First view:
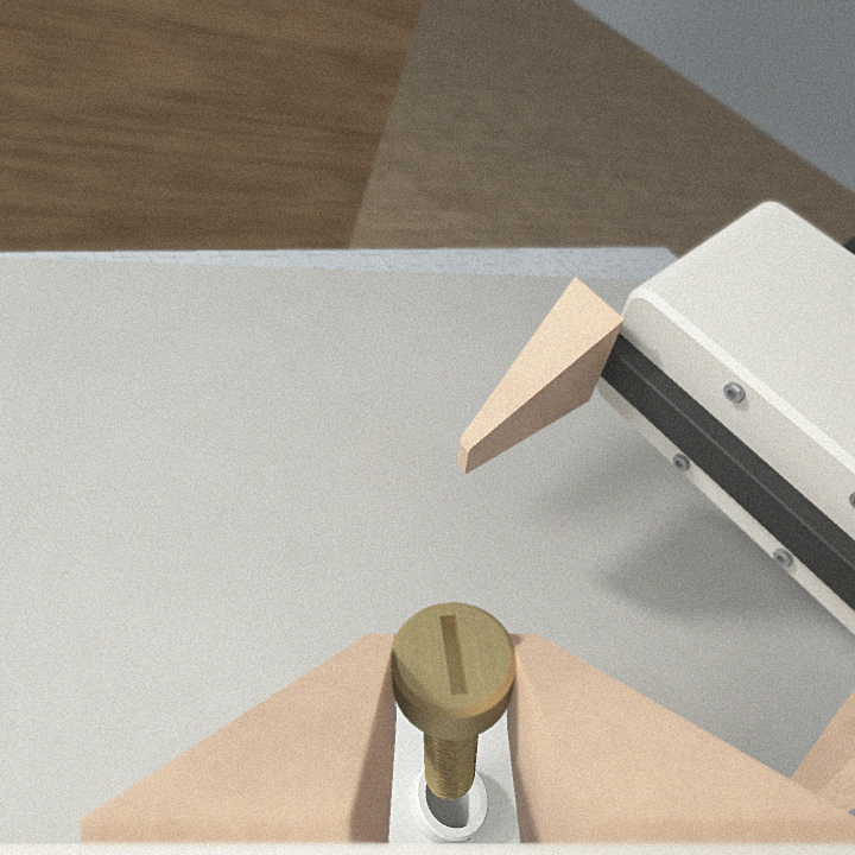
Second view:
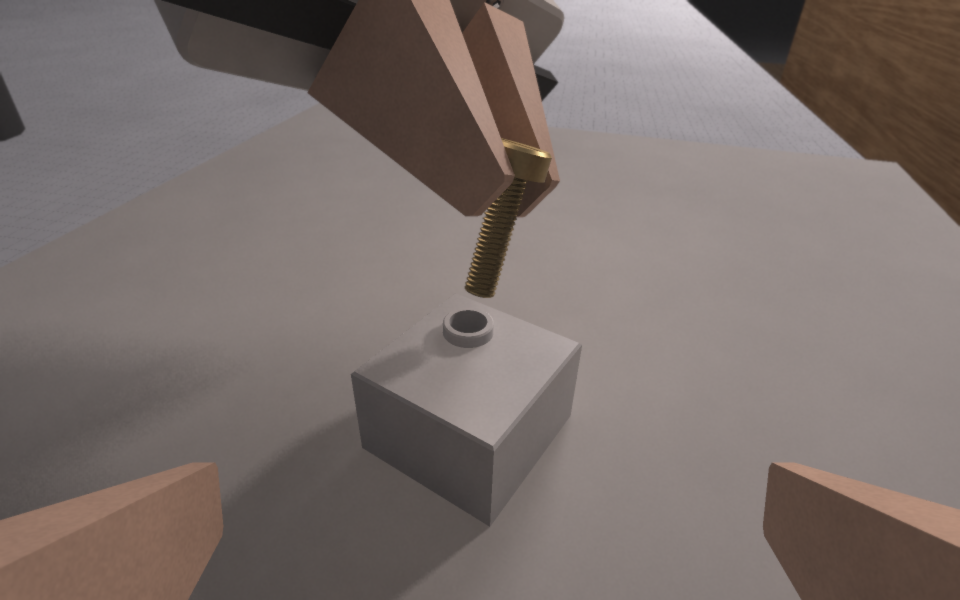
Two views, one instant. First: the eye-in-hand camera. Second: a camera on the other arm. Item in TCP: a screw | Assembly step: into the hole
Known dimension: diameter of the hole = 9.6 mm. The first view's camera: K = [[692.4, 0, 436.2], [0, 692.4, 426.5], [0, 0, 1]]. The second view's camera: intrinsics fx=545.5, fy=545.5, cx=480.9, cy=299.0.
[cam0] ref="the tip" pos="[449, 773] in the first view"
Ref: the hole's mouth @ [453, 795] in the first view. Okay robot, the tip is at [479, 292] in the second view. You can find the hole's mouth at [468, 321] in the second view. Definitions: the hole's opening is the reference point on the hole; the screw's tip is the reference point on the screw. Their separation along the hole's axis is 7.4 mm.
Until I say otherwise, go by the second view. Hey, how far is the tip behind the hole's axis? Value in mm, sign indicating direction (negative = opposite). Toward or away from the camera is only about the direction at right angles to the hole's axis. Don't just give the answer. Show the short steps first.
The second view: tip at [479, 292], hole at [468, 321]
The first view: tip at [449, 773], hole at [453, 795]
Let g be the gap along the axis, d the offset away from the second view's camera, and s the offset to the right in the second view
s ≈ 2.6 mm
In the second view it looks 7.3 mm out along the axis: 0.8 g + 0.6 d - 0.01 s = 7.3
In the first view it looks 1.5 mm out along the axis: 0.47 g - 0.88 d + 0.01 s = 1.5
Solving: g = 7.4 mm, d = 2.3 mm
So: 2.3
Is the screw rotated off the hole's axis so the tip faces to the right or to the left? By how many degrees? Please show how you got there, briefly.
Tip at [479, 292]
30 mm back along its center line: [512, 172]
If it were straight, that would be at [481, 176]
The difference has a component of 32.3 px to the right
At about 4.5 px/mm, that's 32.3 / 4.5 = 7.2 mm
Its back end leans asin(7.2 / 30) = 14° that way, so its tip points to the left
So: left, 14°
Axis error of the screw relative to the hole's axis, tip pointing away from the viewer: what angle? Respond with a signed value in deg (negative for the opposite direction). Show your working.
If it were straight, the screw would be seen about 56° from end-on
It's seen about 71° from end-on
Its back end leans 71 - 56 = 15° away from the viewer, so its tip points toward the viewer
So: -15
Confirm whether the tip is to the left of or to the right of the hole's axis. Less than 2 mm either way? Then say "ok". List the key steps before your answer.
Tip at [479, 292], hole at [468, 321]
Gap along the axis ≈ 7.4 mm
Pushed straight in, it lands at [478, 316]
Its miss has a component of 10.2 px to the right
Scale that way ≈ 3.95 px/mm
Offset = 10.2 / 3.95 = 2.6 mm
So: right
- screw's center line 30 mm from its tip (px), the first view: [452, 678]
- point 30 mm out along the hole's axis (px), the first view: [532, 719]
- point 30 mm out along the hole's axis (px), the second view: [469, 212]
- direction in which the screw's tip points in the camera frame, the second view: [-0.26, 0.91, 0.33]
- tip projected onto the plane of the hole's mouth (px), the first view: [433, 790]
